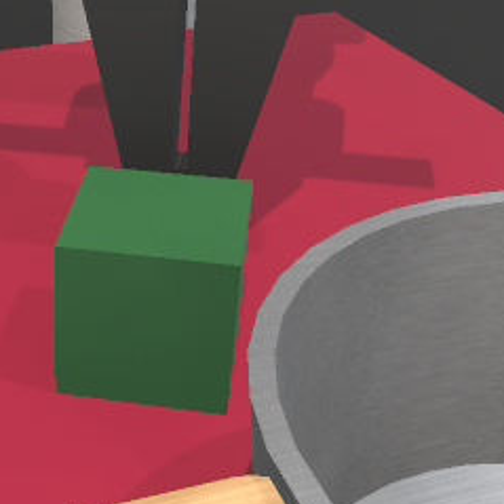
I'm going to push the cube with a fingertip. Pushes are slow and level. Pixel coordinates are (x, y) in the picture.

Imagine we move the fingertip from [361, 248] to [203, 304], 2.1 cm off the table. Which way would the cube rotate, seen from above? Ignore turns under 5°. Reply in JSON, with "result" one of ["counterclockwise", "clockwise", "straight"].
{"result": "clockwise"}
